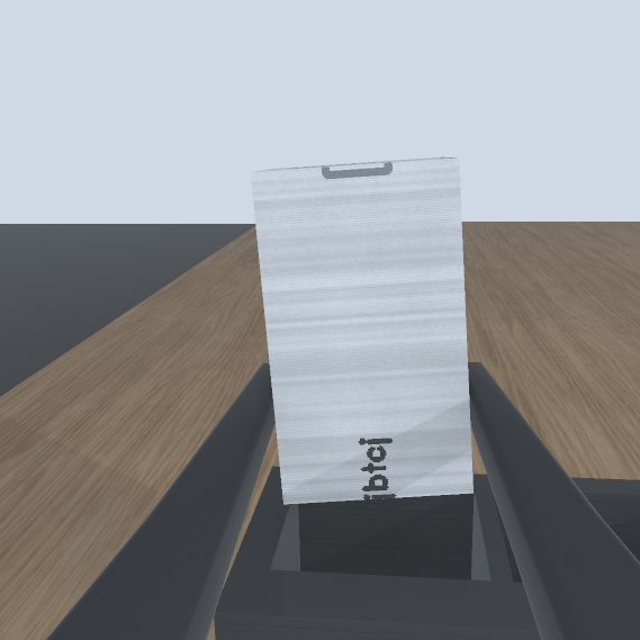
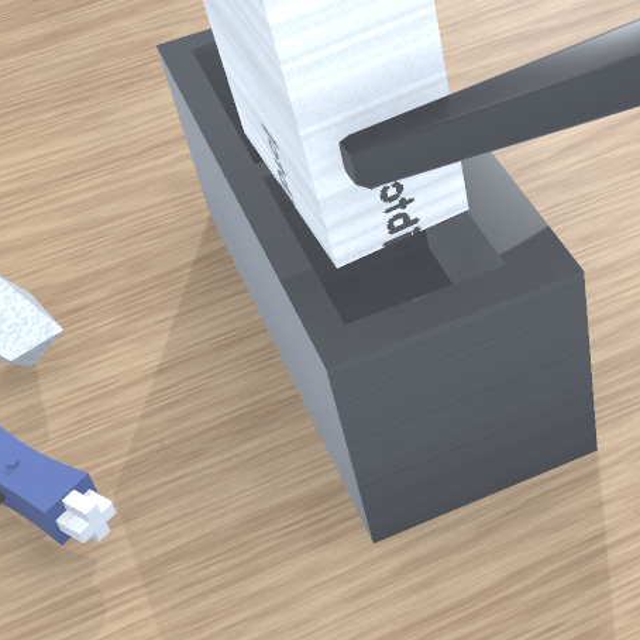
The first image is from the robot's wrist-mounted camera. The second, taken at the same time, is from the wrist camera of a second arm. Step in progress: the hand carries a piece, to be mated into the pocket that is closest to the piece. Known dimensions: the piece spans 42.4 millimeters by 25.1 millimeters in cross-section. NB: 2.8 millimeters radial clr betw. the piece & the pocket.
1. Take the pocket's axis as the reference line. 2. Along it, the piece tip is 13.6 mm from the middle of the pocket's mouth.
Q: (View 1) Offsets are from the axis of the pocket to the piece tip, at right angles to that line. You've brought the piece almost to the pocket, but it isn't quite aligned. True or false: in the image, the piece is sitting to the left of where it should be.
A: True
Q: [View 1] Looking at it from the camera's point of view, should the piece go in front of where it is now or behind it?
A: front
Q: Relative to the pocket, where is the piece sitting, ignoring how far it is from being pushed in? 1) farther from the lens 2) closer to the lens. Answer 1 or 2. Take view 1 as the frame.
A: 1
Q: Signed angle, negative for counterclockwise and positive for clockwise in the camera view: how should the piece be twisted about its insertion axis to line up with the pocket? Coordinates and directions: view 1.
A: 4°
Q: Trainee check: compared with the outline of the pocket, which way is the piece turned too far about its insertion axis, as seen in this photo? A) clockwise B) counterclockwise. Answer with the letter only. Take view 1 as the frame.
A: B
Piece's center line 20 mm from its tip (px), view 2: (330, 79)
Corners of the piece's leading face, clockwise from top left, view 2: (244, 132), (365, 82), (468, 209), (337, 268)
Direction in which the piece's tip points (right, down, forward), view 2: [0.09, 0.64, 0.77]
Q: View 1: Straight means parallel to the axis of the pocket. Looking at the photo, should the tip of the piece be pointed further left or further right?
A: It should be pointed further left.
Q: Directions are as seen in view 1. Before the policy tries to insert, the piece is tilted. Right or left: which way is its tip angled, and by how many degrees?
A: Right, 4 degrees
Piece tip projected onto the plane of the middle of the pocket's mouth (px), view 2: (365, 227)
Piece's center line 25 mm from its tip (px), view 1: (370, 370)
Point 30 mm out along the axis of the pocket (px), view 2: (350, 83)
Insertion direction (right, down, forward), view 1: [0.01, 0.98, 0.19]
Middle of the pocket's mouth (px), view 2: (378, 218)
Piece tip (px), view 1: (377, 466)
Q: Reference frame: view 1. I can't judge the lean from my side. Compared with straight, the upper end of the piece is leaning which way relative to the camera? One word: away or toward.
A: away
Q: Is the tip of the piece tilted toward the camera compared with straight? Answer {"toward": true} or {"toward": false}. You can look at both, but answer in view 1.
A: {"toward": true}
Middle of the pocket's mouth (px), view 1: (382, 525)
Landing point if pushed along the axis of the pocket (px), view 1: (377, 516)
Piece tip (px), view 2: (352, 169)
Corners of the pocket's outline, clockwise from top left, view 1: (297, 481), (474, 488), (491, 580), (269, 569)
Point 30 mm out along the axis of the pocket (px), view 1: (381, 411)
